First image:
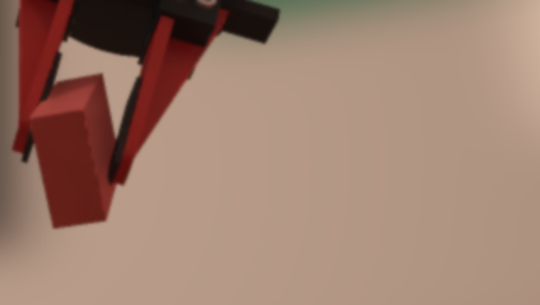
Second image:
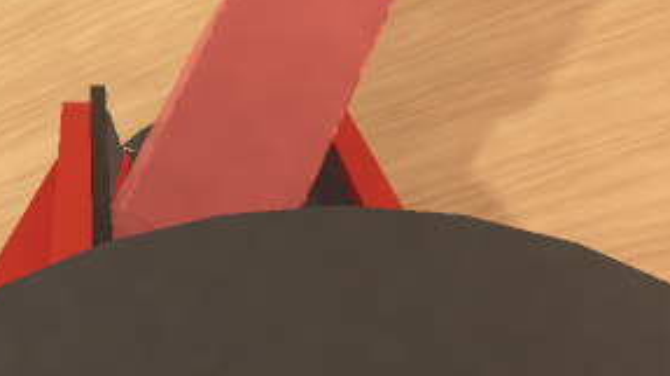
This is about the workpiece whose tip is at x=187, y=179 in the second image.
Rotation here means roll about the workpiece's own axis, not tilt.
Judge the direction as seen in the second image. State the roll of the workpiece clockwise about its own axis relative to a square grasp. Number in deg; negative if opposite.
29
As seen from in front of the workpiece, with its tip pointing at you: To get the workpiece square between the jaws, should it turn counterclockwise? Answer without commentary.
no
